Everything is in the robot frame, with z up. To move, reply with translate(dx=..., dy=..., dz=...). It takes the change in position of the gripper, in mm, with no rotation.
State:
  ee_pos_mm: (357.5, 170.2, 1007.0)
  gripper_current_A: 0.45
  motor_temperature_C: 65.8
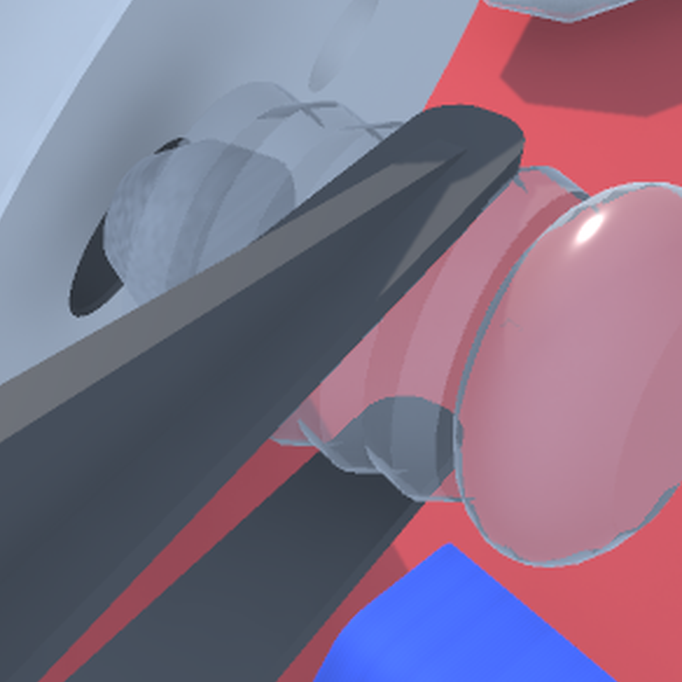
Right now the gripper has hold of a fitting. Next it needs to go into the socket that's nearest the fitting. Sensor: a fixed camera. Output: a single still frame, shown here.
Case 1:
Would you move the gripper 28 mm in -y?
translate(dx=0.0, dy=-28.0, dz=0.0)
